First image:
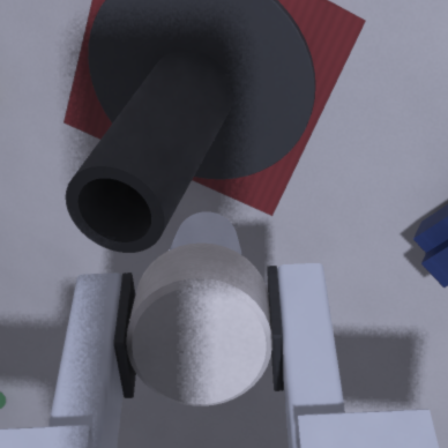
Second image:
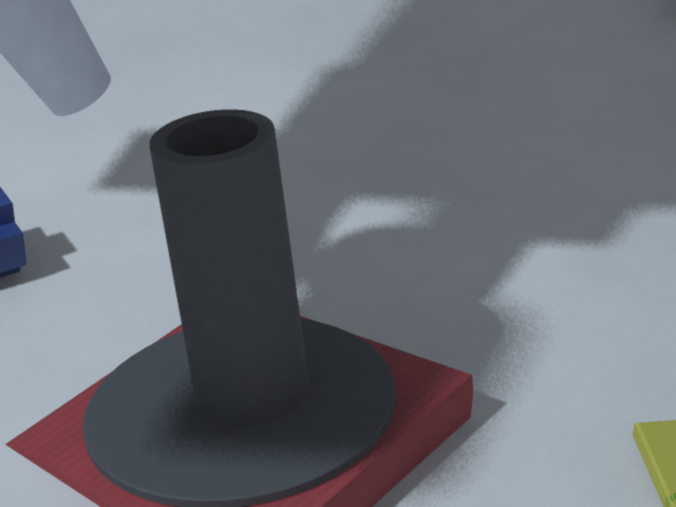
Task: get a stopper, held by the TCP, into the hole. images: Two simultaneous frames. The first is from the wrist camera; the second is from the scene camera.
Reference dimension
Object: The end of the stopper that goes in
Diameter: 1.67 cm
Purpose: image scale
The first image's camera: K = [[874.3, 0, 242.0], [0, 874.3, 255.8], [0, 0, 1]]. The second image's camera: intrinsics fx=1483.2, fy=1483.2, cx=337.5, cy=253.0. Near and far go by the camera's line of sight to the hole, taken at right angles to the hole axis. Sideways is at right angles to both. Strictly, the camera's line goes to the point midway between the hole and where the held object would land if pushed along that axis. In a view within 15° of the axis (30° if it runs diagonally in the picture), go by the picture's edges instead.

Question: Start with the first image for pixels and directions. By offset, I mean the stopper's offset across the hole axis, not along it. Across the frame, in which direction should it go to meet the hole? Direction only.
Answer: left

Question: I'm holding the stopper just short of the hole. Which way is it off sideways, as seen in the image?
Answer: Right.

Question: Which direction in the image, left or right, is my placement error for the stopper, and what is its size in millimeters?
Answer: Right, 20 mm

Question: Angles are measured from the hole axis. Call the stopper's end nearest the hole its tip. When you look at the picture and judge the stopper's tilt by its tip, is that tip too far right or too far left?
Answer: The tip is too far left.

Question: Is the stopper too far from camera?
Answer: No

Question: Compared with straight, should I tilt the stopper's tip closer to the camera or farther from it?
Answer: Closer to the camera.

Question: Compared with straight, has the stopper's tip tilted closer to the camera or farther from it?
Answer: Farther from the camera.

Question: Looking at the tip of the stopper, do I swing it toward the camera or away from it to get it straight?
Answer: Toward
